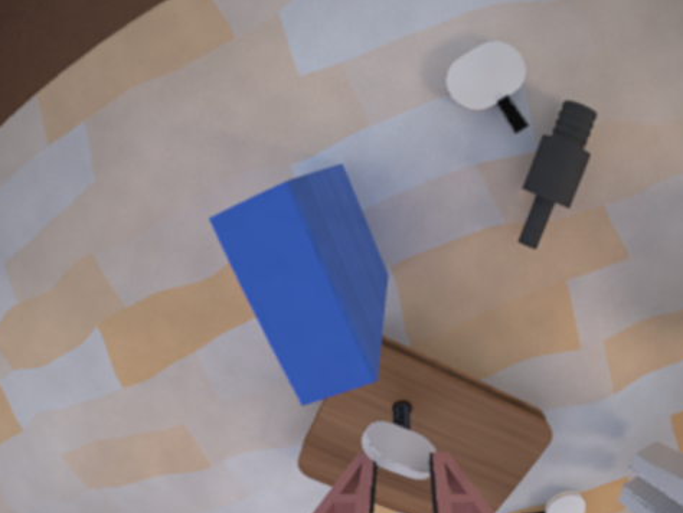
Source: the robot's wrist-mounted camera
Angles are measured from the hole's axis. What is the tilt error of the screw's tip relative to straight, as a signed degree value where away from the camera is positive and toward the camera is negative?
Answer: -7°
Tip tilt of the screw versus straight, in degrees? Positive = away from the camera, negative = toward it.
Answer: -7°
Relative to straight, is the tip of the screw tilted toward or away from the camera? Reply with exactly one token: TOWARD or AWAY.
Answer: TOWARD
